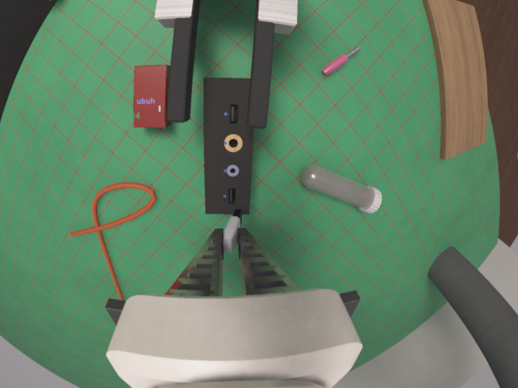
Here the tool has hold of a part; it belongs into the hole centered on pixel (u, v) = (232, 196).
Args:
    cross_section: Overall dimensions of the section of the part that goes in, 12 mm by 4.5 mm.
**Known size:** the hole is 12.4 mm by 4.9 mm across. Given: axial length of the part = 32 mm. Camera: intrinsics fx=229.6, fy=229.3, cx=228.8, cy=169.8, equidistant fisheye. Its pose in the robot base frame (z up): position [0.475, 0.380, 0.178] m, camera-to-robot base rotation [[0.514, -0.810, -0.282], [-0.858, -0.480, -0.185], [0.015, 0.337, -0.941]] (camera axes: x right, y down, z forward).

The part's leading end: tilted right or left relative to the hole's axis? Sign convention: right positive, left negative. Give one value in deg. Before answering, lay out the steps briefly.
Leading end at (238, 216)
30 mm back along its center line: (228, 243)
If it were straight, that would be at (241, 242)
The difference has a component of 13.1 px left
At about 1.73 px/mm, that's 13.1 / 1.73 = 7.6 mm
Its back end leans asin(7.6 / 30) = 15° that way, so its leading end points right
Answer: 15

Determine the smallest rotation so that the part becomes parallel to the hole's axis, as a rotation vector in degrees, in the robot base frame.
[11, 9, 0]

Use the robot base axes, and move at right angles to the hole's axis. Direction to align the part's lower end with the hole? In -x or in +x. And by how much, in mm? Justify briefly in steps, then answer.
Move right ≈ -3.5 mm, along [0.58, -0.81, 0.00]
Move away from the camera ≈ -9.9 mm, along [-0.81, -0.58, 0.00]
x: -3.5 × 0.58 + -9.9 × -0.81 = 6.0 mm
Answer: +x, 6.0 mm

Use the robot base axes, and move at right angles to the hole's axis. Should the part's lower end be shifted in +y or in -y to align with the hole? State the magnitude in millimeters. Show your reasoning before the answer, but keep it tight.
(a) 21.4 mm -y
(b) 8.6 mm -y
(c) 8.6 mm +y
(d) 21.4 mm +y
Move right ≈ -3.5 mm, along [0.58, -0.81, 0.00]
Move away from the camera ≈ -9.9 mm, along [-0.81, -0.58, 0.00]
y: -3.5 × -0.81 + -9.9 × -0.58 = 8.6 mm
Answer: c

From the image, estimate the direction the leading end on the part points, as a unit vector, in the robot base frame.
[0.16, -0.19, -0.97]

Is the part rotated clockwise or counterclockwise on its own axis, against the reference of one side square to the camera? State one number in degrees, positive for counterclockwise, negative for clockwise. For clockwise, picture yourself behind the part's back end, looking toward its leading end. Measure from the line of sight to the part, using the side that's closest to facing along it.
18

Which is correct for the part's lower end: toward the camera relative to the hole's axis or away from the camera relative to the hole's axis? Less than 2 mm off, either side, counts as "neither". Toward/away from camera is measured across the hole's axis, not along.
Away

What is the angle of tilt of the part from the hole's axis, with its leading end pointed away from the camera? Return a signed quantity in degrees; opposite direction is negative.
-1

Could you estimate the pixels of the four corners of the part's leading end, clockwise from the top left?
(235, 208), (241, 209), (241, 223), (235, 223)

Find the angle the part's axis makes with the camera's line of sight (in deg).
35°

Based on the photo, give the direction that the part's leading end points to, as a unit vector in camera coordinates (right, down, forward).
[0.23, -0.36, 0.90]

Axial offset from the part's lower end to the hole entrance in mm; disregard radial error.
12.3 mm

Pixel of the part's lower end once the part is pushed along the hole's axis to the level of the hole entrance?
(237, 207)
